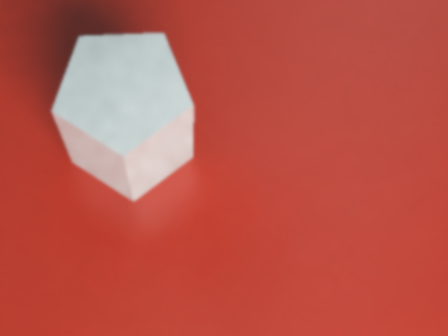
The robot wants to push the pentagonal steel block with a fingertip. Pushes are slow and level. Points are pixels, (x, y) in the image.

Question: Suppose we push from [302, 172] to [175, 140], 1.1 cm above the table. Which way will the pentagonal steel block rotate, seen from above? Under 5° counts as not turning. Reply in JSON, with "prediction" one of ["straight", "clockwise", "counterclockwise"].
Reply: {"prediction": "straight"}
